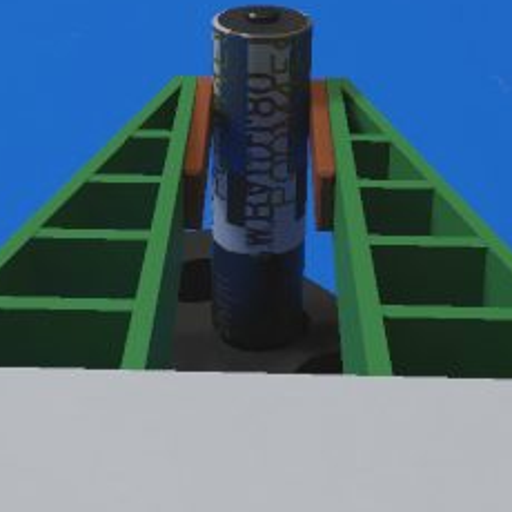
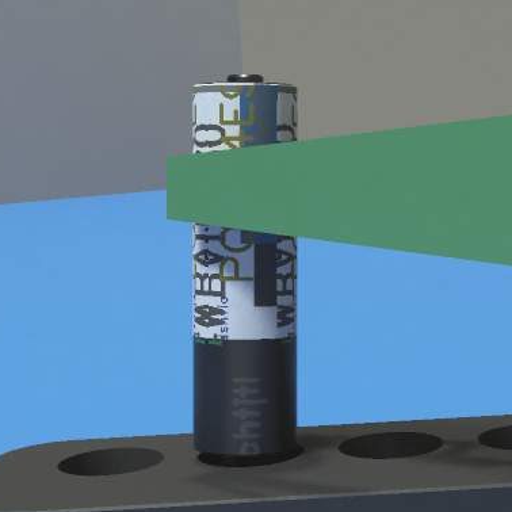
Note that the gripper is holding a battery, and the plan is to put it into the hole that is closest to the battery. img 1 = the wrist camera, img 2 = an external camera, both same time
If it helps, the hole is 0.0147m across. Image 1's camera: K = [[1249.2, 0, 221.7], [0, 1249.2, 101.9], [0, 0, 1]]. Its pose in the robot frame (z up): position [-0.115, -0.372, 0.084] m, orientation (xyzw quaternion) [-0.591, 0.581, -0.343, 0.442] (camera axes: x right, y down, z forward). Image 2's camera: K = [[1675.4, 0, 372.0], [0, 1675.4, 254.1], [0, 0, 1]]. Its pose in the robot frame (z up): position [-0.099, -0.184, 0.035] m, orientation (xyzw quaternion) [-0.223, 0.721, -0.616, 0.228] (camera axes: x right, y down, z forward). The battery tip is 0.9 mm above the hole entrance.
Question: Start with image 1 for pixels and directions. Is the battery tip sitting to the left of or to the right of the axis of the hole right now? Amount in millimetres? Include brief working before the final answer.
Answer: Tip at (257, 321), hole at (265, 325)
Gap along the axis ≈ 0.9 mm
Pushed straight in, it lands at (257, 326)
Its miss has a component of 7.4 px to the left
Scale that way ≈ 6.35 px/mm
Offset = 7.4 / 6.35 = 1.2 mm
So: left, 1.2 mm
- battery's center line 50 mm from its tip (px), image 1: (262, 19)
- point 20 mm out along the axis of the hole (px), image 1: (252, 213)
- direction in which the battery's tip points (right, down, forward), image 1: [0.00, 0.93, 0.38]
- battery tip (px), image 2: (245, 449)
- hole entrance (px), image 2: (251, 453)
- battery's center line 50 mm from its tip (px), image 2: (245, 84)
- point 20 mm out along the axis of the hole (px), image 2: (241, 310)
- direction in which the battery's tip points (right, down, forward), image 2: [0.00, 1.00, 0.04]
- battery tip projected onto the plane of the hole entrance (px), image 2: (245, 455)

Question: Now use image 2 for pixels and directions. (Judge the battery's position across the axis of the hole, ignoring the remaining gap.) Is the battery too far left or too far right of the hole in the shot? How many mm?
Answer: Left, 0.8 mm

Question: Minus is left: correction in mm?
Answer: 0.8 mm
